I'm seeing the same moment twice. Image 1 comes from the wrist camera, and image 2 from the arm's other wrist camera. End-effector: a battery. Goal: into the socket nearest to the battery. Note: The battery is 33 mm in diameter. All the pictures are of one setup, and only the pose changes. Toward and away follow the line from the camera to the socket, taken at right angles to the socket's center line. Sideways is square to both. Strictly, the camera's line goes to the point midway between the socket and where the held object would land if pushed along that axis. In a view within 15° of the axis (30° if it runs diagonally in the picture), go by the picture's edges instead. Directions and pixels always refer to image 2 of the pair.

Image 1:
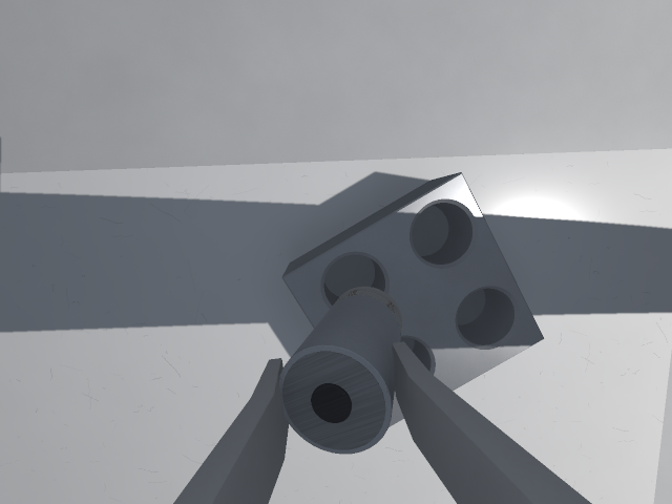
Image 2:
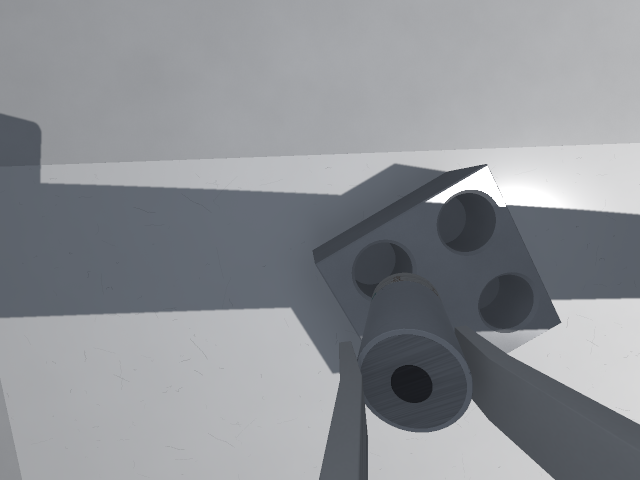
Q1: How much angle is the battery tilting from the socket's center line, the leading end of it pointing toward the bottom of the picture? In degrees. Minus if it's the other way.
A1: -1
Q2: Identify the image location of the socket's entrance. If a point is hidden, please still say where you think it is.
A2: (384, 272)
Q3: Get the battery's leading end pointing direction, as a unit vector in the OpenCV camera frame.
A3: [0.25, -0.16, 0.95]

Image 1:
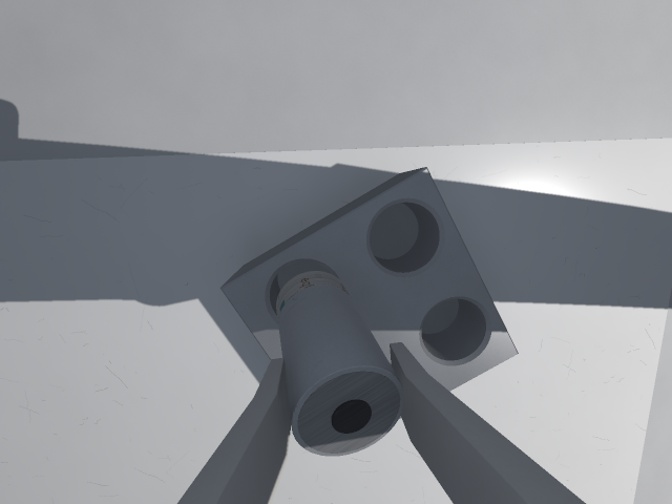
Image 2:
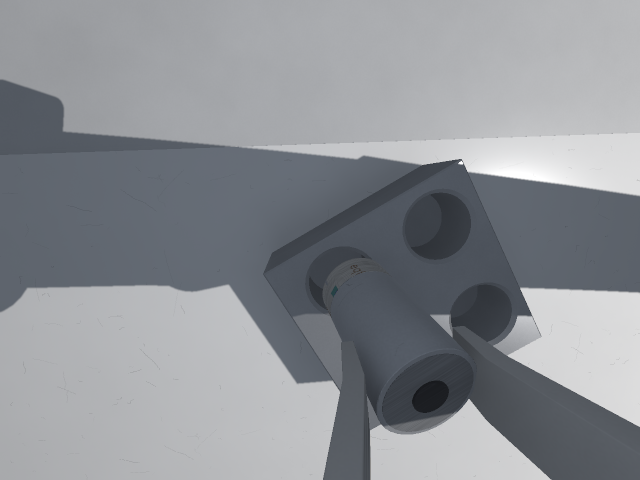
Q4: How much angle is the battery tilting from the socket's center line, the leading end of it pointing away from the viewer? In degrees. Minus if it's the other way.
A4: -14
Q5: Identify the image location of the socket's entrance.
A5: (342, 283)
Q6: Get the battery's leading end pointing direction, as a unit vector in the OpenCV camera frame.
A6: [-0.24, -0.36, 0.90]

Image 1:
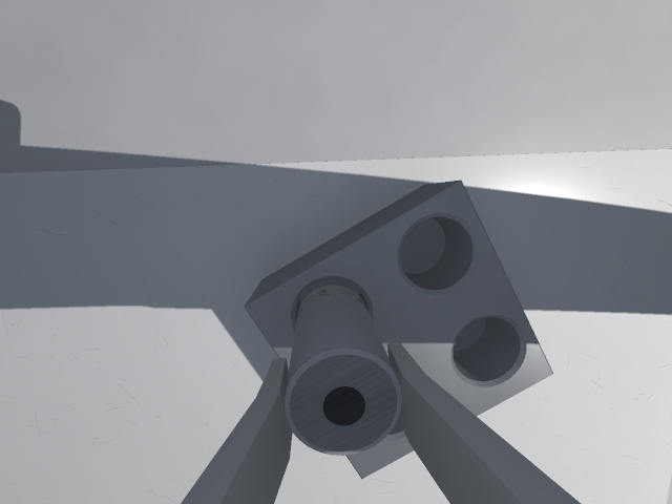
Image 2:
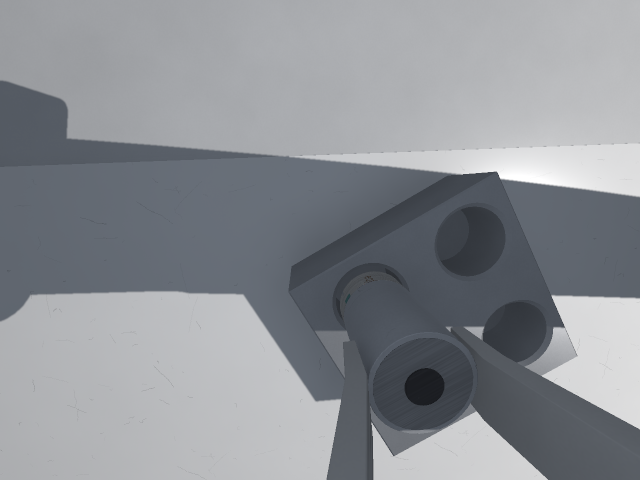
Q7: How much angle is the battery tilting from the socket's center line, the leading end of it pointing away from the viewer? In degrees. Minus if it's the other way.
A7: 0
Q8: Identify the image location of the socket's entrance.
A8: (371, 301)
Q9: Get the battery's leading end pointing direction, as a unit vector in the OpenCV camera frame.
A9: [-0.06, -0.18, 0.98]

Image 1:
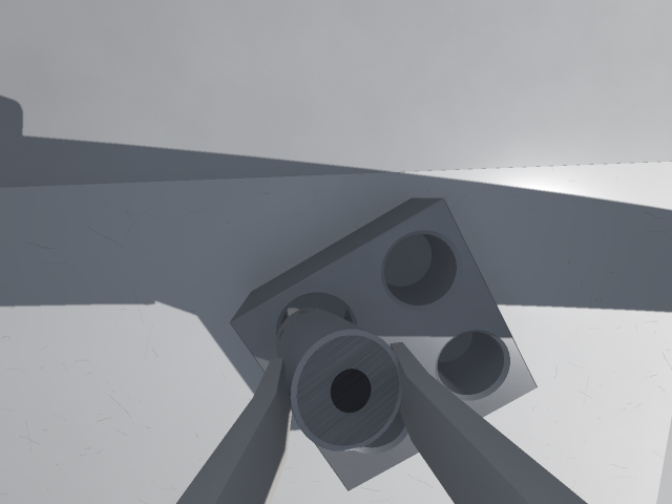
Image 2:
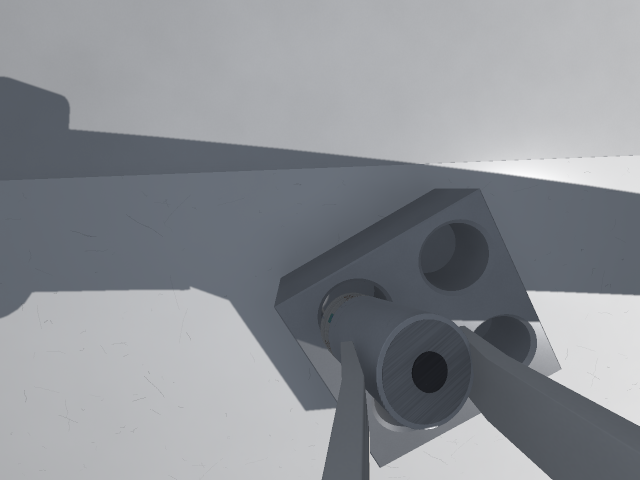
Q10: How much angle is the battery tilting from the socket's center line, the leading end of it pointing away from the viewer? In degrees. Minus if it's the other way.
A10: 9
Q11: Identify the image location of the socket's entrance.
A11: (356, 315)
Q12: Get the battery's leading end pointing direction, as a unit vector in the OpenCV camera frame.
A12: [-0.26, 0.07, 0.96]

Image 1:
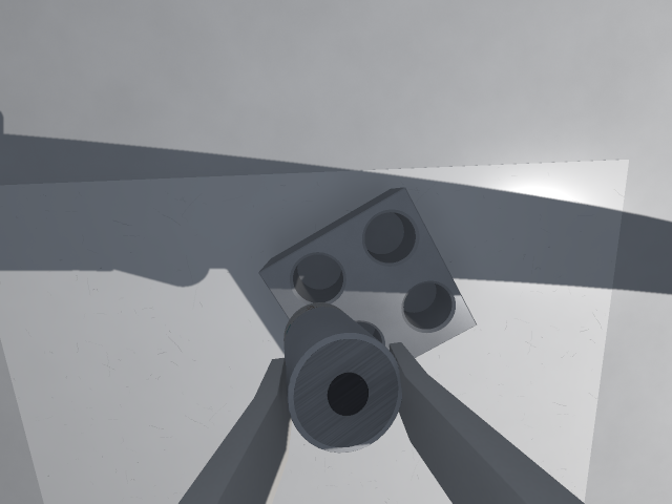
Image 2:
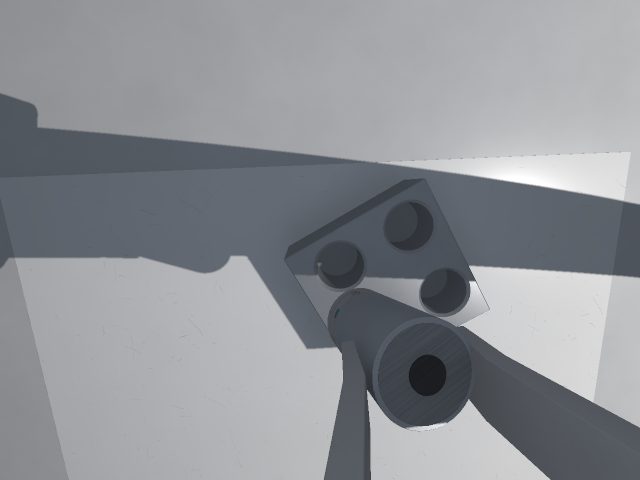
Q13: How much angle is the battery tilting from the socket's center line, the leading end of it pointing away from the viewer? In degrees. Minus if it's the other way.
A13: 8
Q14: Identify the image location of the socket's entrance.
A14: (340, 266)
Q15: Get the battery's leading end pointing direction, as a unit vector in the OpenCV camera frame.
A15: [-0.18, 0.02, 0.98]
